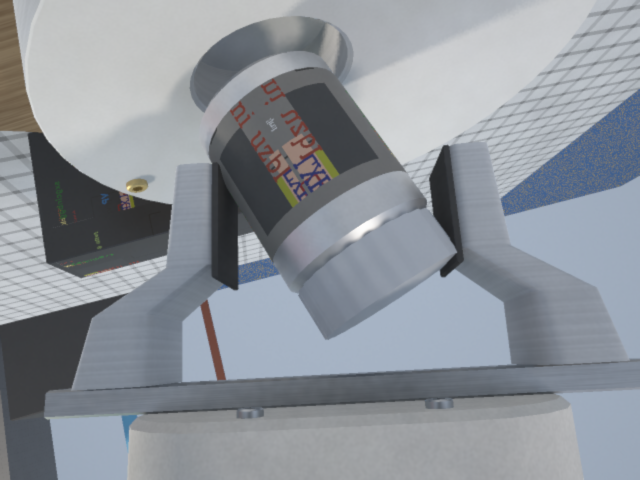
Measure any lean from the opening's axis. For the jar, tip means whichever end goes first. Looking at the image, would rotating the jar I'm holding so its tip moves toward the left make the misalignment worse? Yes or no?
Yes

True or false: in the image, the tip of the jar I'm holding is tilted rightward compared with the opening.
False

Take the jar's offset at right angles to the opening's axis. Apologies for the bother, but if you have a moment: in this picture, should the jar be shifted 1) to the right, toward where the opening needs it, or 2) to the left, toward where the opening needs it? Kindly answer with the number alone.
1

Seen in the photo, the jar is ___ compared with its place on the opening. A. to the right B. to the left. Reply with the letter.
B

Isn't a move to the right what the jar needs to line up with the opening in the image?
Yes
